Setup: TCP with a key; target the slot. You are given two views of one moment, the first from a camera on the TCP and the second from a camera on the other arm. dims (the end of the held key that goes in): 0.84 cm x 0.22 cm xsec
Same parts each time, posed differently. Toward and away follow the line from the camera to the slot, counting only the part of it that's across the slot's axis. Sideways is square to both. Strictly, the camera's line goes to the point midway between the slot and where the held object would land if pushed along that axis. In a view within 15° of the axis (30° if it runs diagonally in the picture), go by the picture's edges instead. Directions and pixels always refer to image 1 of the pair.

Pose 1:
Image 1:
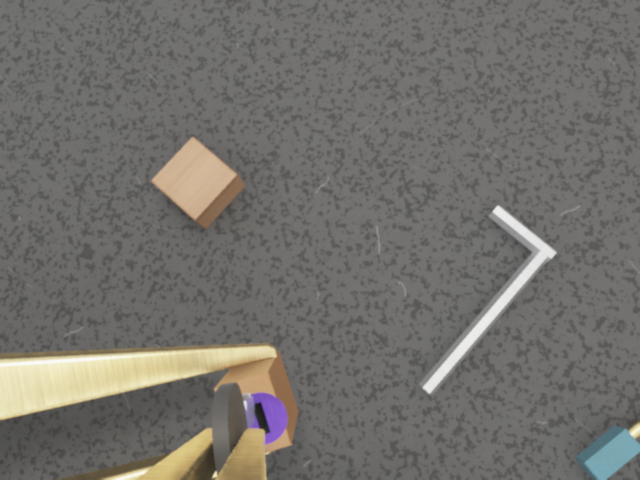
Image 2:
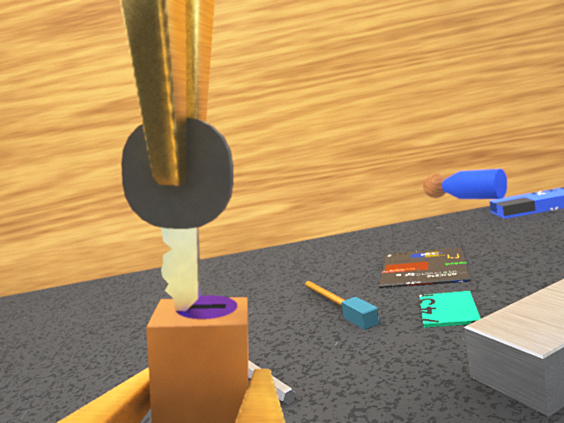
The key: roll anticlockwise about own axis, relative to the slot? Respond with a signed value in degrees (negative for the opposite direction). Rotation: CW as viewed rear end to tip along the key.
-9.7

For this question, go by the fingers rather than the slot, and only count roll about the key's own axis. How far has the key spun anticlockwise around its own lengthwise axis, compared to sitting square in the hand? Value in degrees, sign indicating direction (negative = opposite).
7.9

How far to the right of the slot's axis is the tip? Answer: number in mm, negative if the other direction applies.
-4.9

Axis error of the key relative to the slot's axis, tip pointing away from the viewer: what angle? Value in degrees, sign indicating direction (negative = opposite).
1.4

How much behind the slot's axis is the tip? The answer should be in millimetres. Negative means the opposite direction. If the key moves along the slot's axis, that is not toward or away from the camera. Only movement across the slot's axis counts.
-3.0

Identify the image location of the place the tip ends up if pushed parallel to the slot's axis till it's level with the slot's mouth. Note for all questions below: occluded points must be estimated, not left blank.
(249, 401)

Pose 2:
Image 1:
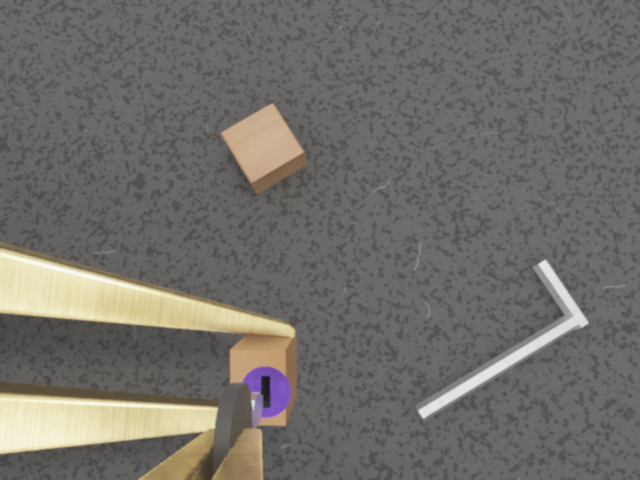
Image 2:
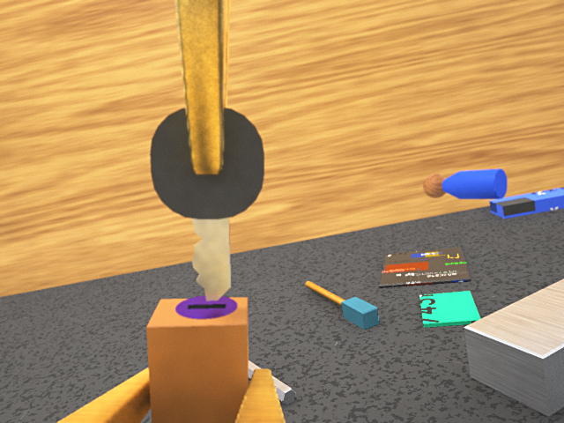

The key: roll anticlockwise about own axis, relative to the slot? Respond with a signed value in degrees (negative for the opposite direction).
0.0

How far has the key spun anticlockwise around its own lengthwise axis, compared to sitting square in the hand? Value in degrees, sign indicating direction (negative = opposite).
0.0

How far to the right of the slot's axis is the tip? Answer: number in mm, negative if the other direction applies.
-0.5

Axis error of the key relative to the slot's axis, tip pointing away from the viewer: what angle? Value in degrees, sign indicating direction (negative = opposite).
0.0

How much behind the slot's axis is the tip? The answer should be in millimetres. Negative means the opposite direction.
2.0

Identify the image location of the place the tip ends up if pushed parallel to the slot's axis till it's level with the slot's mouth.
(260, 397)

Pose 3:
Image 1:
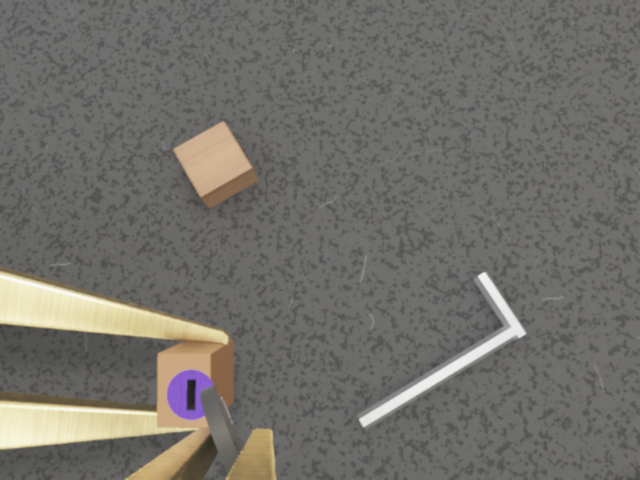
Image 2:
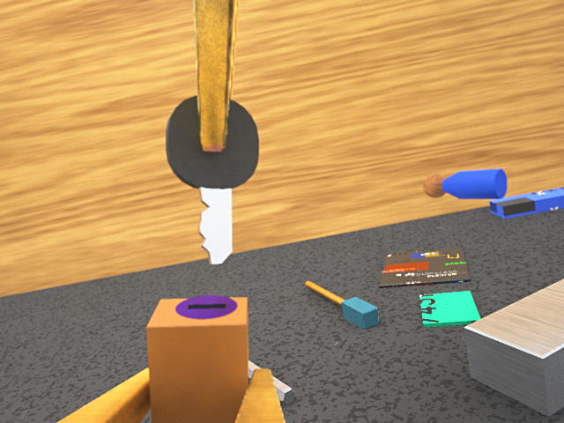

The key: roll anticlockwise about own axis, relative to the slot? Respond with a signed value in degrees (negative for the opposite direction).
22.5

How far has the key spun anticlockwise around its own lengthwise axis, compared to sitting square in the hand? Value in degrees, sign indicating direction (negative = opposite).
22.5

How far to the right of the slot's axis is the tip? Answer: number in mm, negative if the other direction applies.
10.7

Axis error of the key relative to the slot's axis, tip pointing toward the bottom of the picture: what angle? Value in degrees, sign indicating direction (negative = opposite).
0.5

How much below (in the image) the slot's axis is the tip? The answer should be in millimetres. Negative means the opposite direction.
1.3

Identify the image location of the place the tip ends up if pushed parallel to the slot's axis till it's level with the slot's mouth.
(227, 399)

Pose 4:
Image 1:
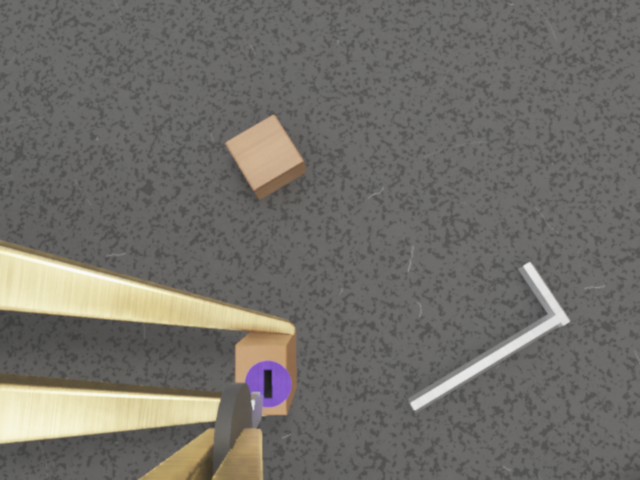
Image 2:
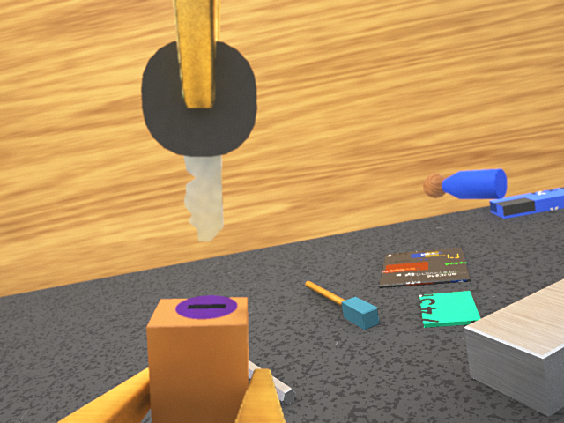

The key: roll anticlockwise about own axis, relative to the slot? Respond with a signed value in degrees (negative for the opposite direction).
0.0

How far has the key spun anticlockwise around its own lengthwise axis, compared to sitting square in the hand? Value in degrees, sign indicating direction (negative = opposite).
0.0

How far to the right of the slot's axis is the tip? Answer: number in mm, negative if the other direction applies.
0.0

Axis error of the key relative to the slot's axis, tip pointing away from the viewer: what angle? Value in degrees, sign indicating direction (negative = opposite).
0.0

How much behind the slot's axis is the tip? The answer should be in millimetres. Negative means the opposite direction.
0.0

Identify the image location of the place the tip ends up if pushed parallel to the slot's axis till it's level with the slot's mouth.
(267, 384)

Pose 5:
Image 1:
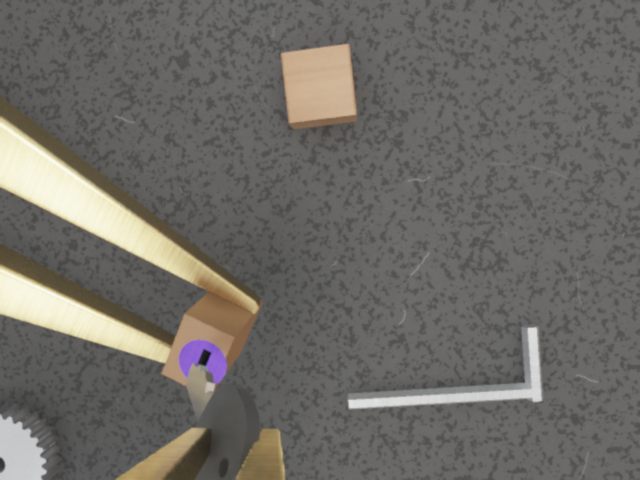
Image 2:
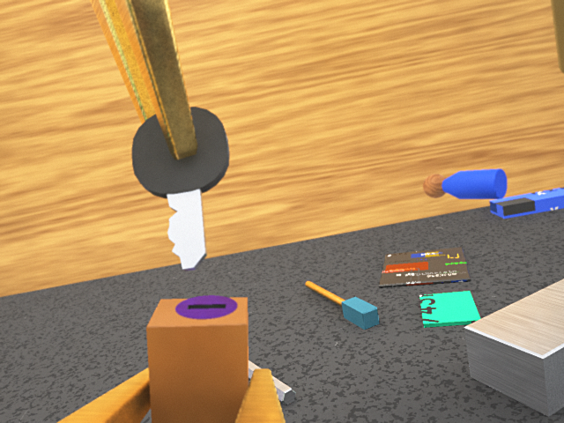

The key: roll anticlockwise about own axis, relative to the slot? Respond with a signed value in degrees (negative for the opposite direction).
-5.5

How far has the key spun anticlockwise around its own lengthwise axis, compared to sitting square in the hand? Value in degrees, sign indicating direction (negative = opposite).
-31.8

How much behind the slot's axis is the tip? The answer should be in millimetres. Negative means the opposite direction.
-3.7

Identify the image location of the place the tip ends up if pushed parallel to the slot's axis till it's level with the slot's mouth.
(207, 352)
